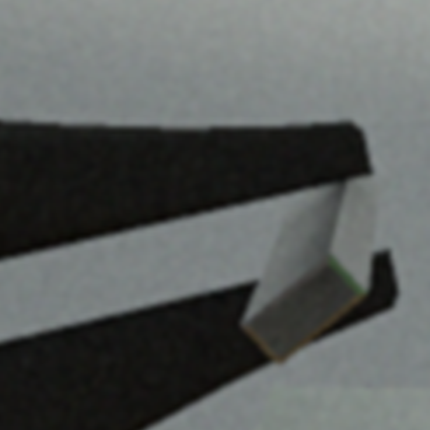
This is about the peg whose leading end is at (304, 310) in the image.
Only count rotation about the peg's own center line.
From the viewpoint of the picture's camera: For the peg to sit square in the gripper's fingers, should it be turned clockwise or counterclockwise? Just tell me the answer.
Clockwise

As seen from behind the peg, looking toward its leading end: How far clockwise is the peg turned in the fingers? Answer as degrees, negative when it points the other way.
27

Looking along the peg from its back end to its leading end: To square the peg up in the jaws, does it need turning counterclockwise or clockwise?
Counterclockwise

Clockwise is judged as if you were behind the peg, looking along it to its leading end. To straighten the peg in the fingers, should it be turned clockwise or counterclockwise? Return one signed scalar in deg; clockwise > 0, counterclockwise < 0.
-27
